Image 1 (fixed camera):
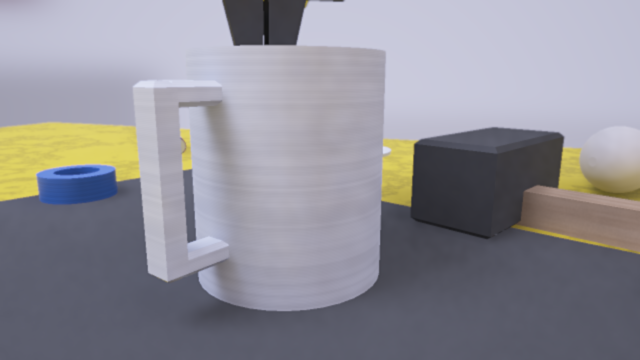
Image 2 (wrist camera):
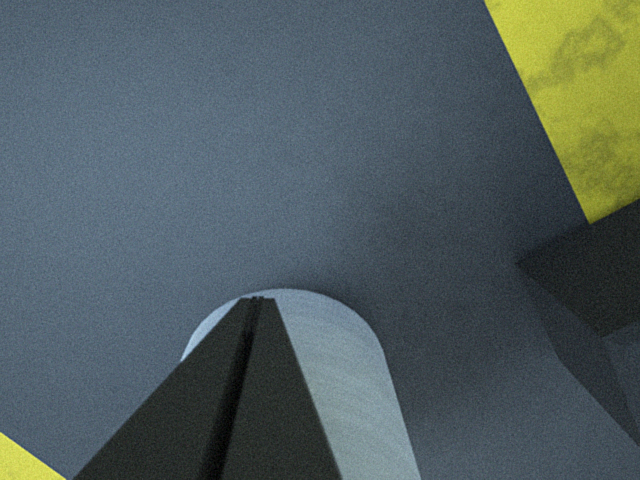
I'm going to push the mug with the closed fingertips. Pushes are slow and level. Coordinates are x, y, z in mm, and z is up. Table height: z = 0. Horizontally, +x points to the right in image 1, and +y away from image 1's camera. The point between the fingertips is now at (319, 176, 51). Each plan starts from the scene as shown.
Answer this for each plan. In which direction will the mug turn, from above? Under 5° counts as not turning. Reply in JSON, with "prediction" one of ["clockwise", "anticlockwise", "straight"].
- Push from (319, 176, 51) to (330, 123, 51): {"prediction": "straight"}
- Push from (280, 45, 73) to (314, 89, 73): {"prediction": "straight"}
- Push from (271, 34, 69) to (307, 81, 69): {"prediction": "straight"}
